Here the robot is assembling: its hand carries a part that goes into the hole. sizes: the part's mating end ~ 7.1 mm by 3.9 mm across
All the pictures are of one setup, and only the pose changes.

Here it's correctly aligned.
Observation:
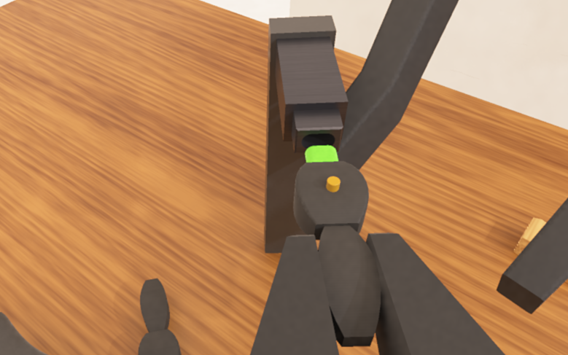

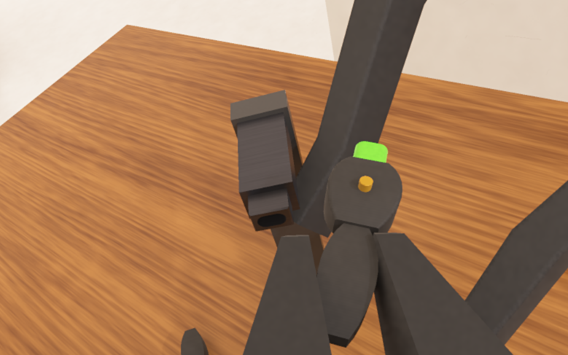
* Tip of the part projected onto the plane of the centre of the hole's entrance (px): [370, 143]

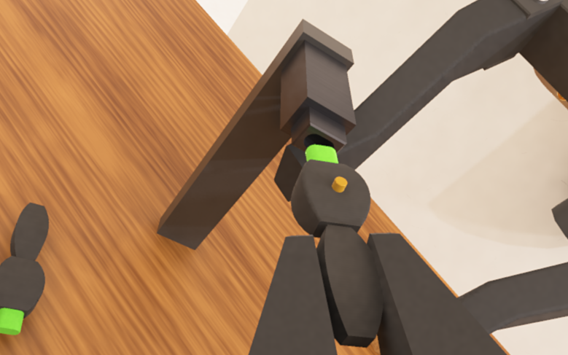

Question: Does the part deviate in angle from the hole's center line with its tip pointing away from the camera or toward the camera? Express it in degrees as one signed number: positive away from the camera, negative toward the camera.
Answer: -5
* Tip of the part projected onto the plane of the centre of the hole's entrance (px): [319, 139]
